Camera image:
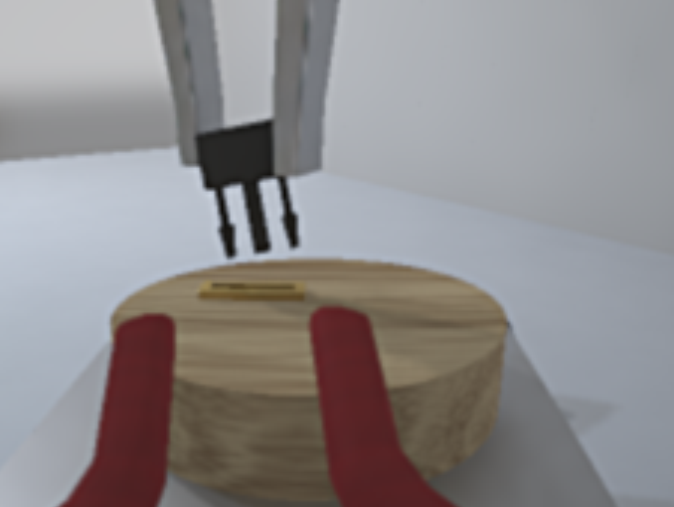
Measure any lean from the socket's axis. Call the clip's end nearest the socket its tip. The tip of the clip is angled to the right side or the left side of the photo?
It is angled to the right side.
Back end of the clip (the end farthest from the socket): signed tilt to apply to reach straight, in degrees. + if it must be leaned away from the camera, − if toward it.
-8°
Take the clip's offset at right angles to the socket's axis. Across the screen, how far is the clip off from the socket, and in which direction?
3.8 mm to the right
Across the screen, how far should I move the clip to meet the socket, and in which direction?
3.8 mm to the left
